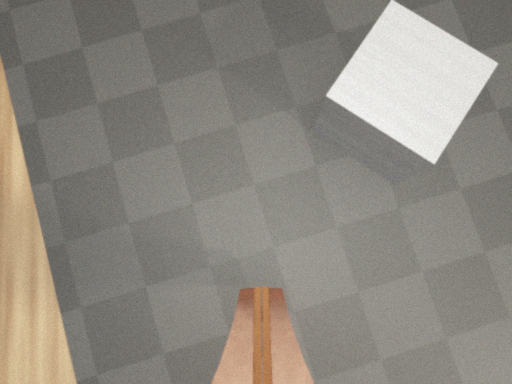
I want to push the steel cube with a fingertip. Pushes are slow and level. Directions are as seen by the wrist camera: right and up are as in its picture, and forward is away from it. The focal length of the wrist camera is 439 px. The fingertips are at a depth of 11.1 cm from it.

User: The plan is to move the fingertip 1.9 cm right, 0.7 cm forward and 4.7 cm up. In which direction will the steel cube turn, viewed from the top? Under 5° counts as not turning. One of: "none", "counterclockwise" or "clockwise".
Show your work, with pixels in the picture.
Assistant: The push goes from (261, 297) to (332, 115).
In the picture, it goes mostly up.
The center of mass is at (393, 101). Projected to the push's height, it's at (388, 108).
The push's line passes left of the center of mass.
Pushing up, left of the center of mass, turns it clockwise.
Answer: clockwise
